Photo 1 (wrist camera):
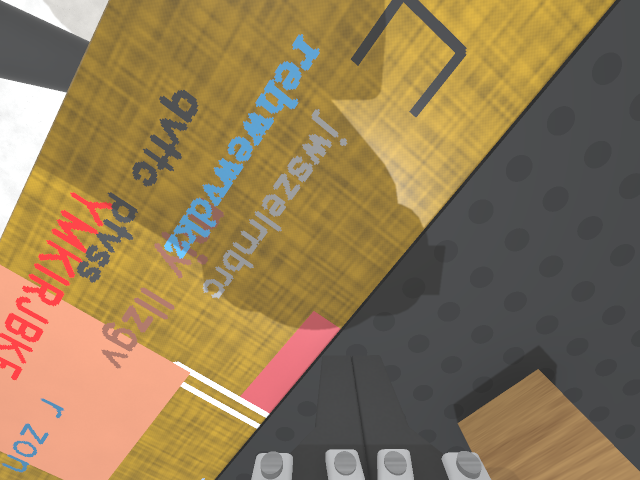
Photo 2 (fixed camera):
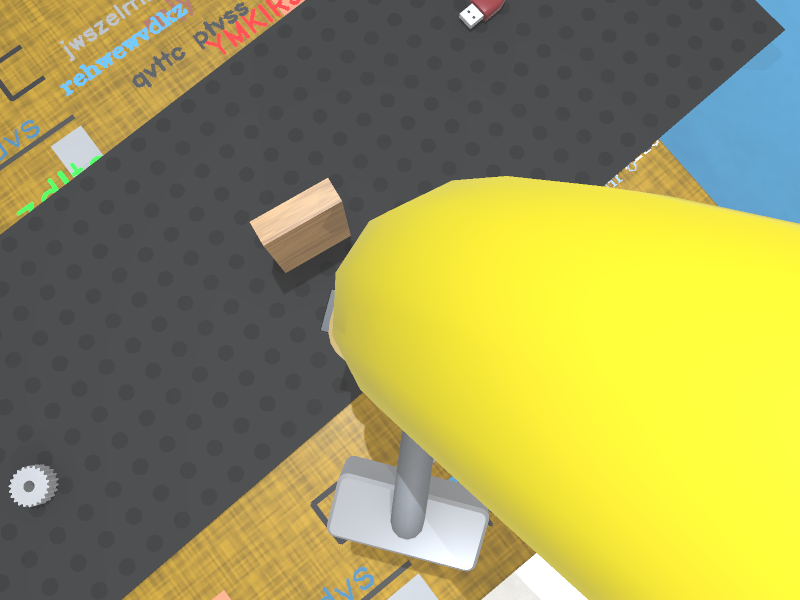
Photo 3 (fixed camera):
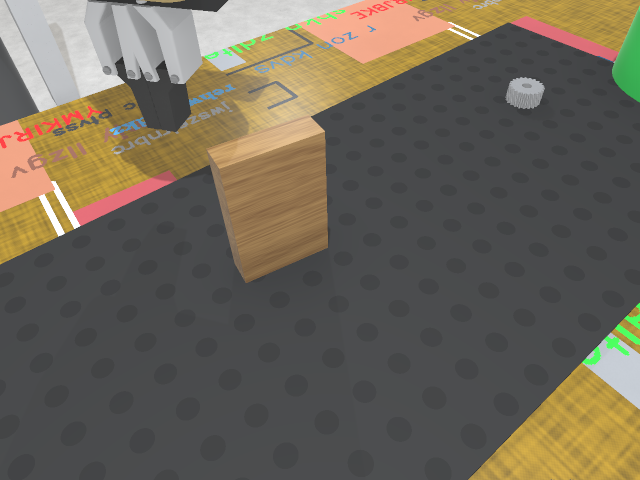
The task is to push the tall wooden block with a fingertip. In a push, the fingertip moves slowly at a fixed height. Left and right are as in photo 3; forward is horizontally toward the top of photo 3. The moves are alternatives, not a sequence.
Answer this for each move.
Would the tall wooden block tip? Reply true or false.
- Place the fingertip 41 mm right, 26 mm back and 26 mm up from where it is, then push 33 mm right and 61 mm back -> true
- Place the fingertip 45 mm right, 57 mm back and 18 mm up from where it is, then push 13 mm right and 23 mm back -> true
